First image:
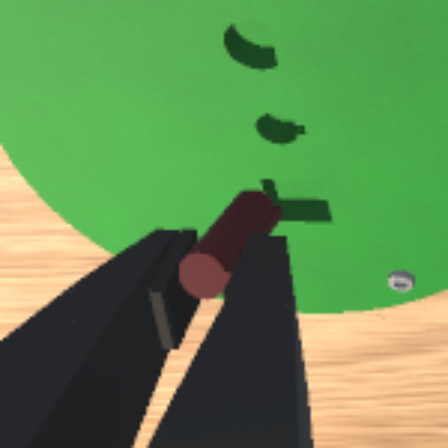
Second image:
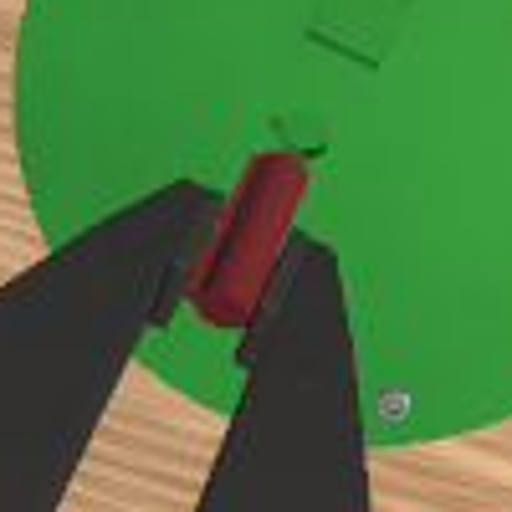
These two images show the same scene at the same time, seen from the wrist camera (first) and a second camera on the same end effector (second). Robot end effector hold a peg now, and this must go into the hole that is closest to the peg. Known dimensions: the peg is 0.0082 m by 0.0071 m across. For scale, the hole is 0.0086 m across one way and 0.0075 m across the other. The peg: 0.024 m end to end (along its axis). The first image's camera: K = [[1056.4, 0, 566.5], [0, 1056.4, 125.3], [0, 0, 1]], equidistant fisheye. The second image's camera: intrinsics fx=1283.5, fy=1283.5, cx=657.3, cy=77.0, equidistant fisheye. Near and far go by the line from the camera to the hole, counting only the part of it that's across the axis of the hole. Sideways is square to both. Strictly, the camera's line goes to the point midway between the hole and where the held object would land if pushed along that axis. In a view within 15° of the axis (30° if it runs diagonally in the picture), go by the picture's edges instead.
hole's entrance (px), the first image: [277, 129]
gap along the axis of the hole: 17.6 mm
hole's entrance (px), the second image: [302, 134]
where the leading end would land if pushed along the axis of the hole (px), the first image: [277, 128]
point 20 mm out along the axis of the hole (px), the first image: [250, 221]
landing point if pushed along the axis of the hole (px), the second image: [302, 135]

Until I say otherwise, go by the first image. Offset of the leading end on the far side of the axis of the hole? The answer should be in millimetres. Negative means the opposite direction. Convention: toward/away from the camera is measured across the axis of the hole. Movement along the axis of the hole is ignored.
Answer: 0.0

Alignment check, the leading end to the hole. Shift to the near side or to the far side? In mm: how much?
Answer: 0.0 mm

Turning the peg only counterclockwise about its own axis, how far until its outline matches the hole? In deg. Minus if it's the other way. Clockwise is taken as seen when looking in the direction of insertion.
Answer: 0.8

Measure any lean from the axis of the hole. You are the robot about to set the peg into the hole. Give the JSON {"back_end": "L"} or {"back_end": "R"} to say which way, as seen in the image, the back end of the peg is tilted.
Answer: {"back_end": "L"}

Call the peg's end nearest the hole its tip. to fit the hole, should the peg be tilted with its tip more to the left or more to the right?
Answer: left
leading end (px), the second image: [283, 171]
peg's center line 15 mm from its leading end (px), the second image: [246, 254]
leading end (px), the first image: [254, 209]

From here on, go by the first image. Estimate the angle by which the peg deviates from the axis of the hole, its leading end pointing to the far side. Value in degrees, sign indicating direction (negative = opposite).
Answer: 26.3

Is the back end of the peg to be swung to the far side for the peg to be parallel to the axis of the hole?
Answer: yes
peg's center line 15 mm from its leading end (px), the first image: [223, 248]
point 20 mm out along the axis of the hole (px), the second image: [281, 176]
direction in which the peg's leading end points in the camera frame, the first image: [0.03, -0.30, 0.95]
